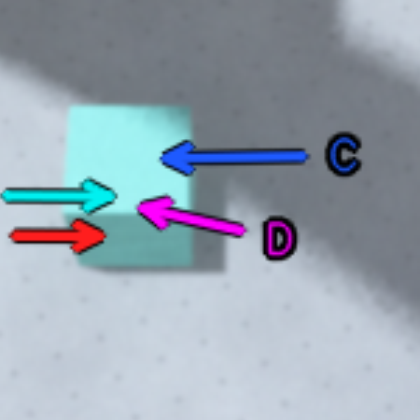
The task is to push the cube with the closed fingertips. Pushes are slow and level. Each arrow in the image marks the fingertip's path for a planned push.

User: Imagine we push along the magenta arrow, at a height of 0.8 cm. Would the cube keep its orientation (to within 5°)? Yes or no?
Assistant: Yes
